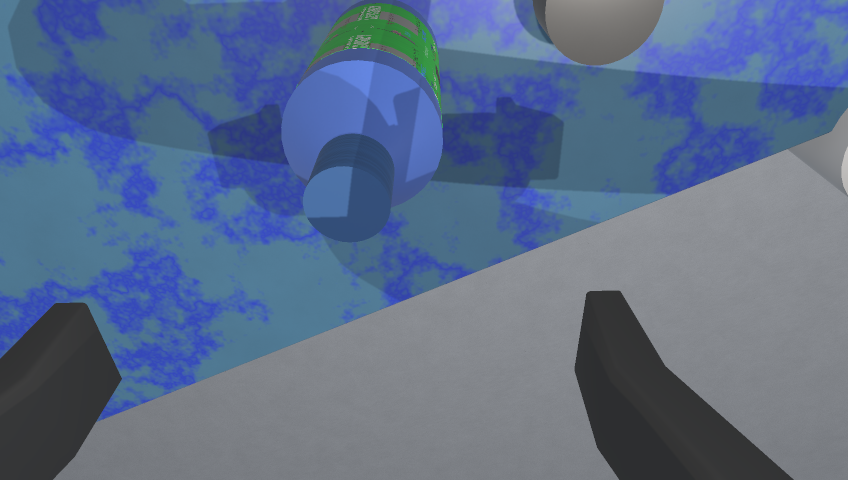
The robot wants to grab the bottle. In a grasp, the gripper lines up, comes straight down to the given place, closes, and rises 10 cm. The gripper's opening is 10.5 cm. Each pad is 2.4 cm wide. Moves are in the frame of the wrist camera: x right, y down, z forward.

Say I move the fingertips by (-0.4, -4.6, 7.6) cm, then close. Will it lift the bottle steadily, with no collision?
Yes

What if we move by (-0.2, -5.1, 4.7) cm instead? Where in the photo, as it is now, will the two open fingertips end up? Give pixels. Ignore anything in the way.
(186, 147) and (531, 137)

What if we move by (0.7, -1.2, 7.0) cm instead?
(239, 270) and (542, 263)

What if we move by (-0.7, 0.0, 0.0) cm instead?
(74, 343) and (548, 333)

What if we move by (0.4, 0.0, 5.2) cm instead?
(211, 313) and (545, 305)
